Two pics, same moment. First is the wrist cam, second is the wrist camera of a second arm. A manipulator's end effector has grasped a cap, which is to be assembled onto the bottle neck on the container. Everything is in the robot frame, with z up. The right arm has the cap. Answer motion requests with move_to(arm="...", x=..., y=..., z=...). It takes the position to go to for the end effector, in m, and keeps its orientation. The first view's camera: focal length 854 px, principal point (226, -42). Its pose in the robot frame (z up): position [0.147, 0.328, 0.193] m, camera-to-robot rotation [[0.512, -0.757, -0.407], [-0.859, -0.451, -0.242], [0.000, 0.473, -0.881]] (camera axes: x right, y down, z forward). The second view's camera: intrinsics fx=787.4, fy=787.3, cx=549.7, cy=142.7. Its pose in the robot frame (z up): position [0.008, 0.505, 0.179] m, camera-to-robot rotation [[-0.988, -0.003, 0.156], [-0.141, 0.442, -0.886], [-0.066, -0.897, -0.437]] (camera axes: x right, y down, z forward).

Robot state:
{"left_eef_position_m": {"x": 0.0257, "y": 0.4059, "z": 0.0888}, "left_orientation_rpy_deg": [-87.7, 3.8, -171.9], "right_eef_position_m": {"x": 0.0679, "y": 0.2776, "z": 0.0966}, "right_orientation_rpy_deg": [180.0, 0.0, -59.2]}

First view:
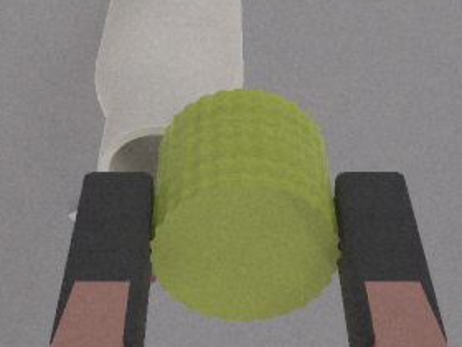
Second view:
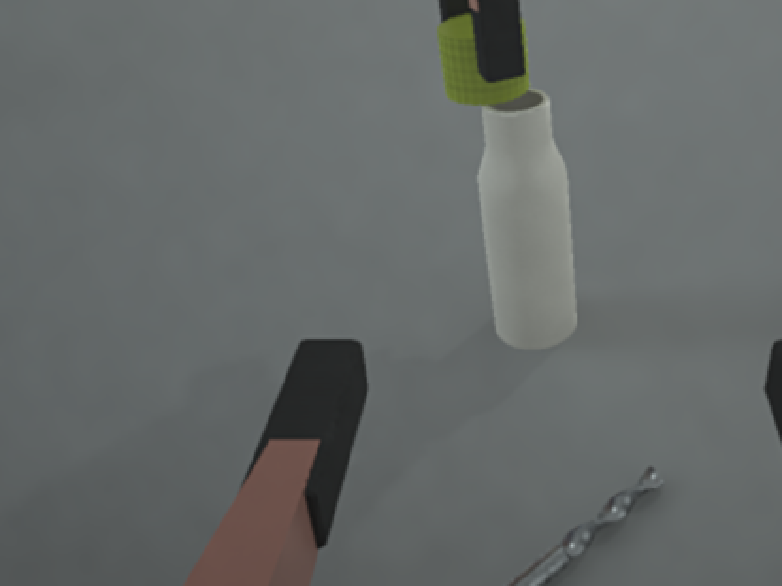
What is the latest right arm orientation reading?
[180.0, 0.0, -59.2]

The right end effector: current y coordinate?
0.2776

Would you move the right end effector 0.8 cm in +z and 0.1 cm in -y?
move_to(arm="right", x=0.0679, y=0.2766, z=0.1046)
